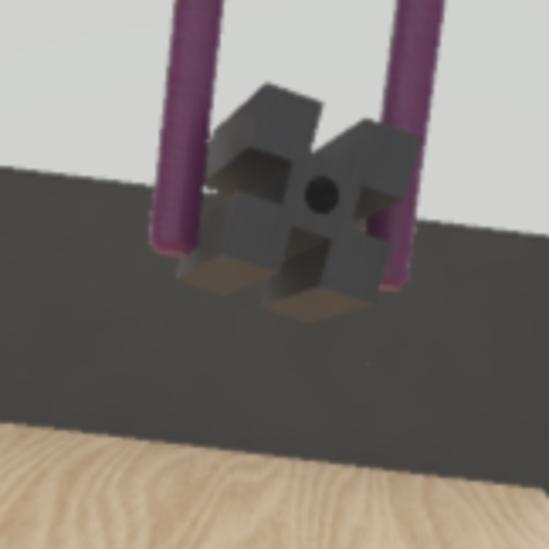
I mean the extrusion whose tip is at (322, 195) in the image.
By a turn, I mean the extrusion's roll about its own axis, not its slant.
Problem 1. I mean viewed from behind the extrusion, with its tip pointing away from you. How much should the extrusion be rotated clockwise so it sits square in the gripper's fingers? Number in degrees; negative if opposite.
9

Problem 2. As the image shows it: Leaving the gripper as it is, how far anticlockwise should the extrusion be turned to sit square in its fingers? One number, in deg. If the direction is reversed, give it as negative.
9

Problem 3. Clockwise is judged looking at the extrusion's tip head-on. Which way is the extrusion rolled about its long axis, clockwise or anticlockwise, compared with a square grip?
Clockwise

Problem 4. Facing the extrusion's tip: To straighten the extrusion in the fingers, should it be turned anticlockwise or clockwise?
Anticlockwise

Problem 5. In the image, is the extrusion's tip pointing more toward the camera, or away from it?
Toward
